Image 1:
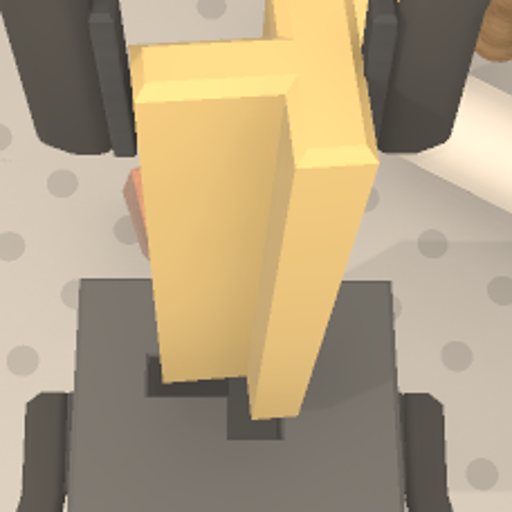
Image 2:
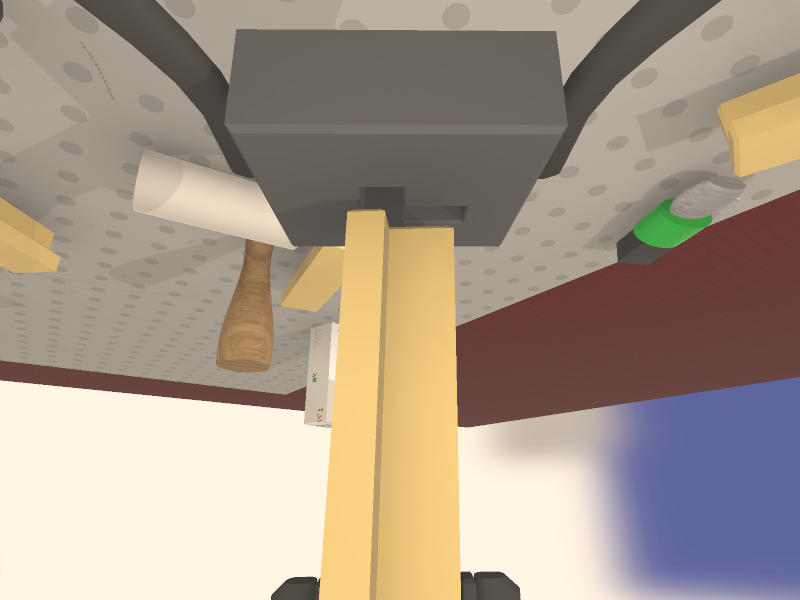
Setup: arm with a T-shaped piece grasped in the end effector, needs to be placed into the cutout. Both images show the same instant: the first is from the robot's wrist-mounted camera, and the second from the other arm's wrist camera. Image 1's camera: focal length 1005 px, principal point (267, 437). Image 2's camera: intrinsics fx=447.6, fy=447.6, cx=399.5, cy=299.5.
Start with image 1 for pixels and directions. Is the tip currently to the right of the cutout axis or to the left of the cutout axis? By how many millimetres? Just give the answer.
2 mm right
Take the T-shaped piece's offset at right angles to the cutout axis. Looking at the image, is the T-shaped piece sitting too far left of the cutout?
No
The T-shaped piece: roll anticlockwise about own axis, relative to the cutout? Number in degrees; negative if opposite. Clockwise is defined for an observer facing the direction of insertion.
6
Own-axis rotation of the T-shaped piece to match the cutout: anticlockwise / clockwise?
clockwise
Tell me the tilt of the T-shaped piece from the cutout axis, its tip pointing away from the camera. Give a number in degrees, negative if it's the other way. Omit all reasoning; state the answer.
4
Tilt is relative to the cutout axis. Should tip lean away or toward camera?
toward
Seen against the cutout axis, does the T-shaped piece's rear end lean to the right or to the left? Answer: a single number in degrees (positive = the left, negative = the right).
-1
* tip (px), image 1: (226, 362)
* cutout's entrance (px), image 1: (214, 375)
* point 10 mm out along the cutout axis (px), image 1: (214, 350)
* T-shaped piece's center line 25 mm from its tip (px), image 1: (230, 301)
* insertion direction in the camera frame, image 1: [-0.04, 0.33, 0.94]
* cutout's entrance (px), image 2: (413, 214)
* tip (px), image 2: (404, 230)
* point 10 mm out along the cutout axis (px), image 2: (413, 257)
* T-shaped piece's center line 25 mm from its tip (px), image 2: (402, 341)
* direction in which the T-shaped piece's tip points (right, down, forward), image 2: [0.02, -0.94, 0.34]
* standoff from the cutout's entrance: 3 mm
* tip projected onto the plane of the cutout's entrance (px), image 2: (404, 216)
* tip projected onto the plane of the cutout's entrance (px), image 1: (226, 370)
